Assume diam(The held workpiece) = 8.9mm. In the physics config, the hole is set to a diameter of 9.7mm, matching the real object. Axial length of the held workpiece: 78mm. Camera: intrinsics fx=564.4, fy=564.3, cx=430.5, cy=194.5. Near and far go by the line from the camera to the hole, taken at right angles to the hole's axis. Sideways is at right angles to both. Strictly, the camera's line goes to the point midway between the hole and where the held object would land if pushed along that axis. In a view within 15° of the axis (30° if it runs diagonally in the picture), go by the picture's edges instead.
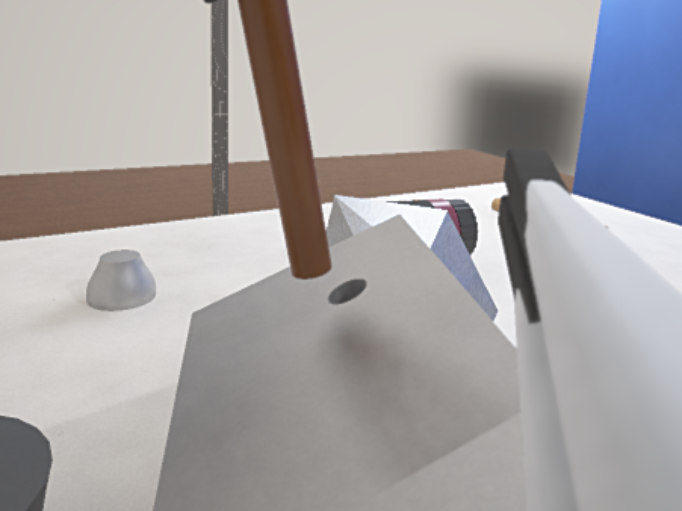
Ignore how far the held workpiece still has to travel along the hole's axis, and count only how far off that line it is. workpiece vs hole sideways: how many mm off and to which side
4.8 mm, left
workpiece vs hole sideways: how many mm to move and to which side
4.8 mm, right
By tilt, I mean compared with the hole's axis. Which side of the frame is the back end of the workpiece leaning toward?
Right
